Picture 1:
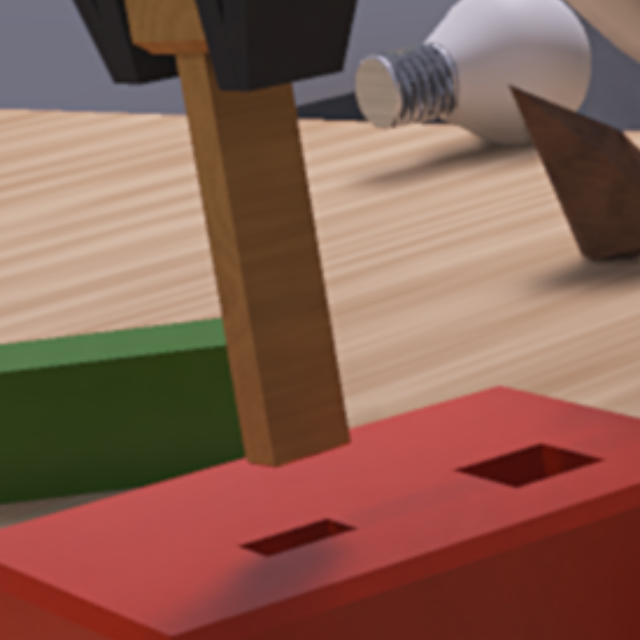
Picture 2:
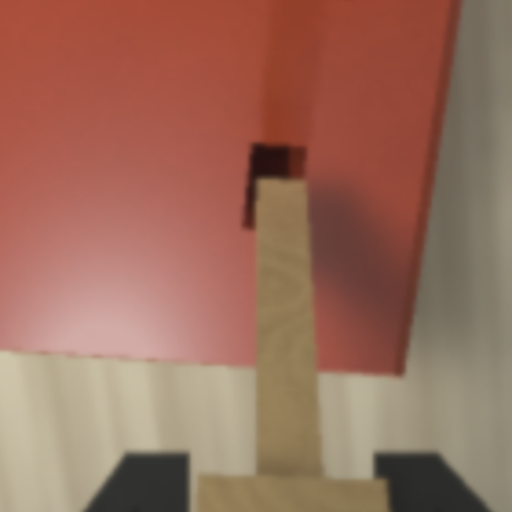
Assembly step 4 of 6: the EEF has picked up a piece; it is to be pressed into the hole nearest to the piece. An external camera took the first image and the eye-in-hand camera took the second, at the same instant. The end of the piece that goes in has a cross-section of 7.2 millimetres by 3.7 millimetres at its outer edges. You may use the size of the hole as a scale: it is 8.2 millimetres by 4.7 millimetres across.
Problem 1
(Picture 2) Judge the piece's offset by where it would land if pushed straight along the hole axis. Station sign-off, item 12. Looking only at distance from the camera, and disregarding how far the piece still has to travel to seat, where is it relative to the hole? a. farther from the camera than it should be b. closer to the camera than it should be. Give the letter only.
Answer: b
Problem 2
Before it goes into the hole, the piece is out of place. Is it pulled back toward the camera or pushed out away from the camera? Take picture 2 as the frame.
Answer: Pulled back
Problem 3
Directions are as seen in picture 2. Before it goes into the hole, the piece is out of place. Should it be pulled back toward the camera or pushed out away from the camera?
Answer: Pushed out
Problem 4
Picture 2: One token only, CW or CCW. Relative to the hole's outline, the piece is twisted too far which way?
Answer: CCW
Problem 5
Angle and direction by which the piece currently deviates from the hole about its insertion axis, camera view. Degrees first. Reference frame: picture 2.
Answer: 5° counterclockwise
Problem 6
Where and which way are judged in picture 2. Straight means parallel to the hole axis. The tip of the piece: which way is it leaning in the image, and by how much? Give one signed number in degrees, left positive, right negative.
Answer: -2°
